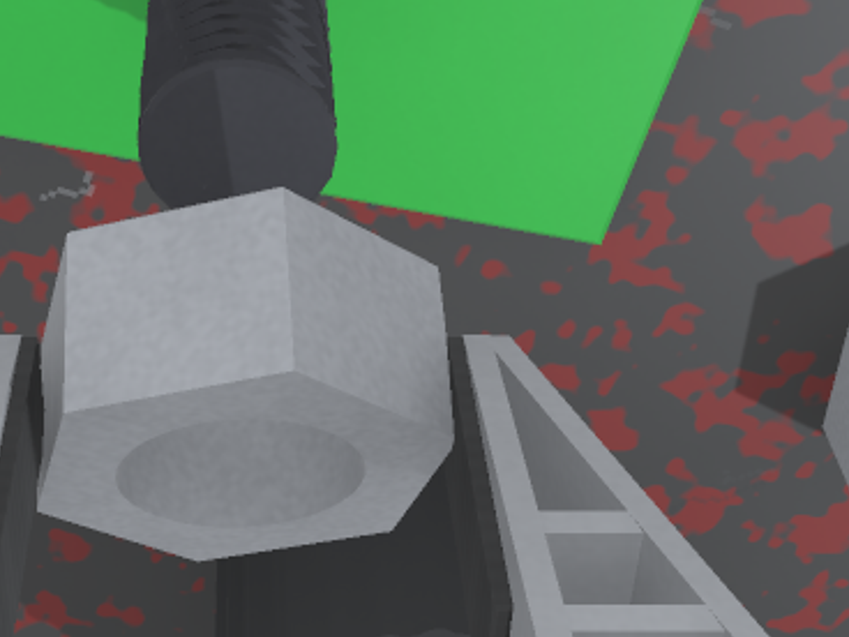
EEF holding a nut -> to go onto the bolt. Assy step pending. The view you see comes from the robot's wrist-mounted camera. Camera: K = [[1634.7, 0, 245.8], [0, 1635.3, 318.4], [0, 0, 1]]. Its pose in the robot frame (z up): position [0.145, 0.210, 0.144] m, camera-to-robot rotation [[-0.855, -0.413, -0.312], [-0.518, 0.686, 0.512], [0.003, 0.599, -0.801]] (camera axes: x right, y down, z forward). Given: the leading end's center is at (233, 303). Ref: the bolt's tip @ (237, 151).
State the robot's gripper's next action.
Swing the nut's back end 2° left and 22° towards the camera, pivoting on its leading end. Shift the nut 4 mm towards the camera. Then slide it straight on.

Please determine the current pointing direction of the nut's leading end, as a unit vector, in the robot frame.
[0.23, -0.31, -0.92]

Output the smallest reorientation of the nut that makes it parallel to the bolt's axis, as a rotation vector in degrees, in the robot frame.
[18, 13, 0]

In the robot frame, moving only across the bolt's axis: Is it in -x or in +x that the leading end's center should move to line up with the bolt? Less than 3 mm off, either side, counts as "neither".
neither
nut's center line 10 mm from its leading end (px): (238, 428)
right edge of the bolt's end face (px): (331, 151)
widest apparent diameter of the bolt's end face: 188 px
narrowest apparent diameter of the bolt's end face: 161 px
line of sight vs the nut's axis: 59°
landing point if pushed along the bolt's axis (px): (234, 192)
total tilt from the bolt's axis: 22°
